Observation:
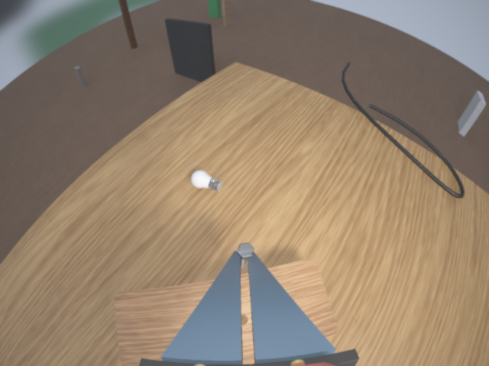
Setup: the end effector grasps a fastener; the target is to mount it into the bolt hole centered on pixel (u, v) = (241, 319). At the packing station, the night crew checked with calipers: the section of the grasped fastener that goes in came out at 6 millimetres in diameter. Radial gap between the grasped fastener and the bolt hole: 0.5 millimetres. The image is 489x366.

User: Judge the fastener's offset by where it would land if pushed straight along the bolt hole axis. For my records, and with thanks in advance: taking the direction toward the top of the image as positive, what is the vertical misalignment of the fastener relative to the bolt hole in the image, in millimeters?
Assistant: +40.7 mm
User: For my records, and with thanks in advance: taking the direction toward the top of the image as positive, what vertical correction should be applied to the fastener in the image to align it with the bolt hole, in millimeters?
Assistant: -40.7 mm
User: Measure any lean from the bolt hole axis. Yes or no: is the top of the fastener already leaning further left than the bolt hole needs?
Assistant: no
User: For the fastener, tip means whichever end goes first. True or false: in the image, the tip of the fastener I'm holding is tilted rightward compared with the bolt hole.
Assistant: False
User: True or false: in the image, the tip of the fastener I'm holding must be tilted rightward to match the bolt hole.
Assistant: True
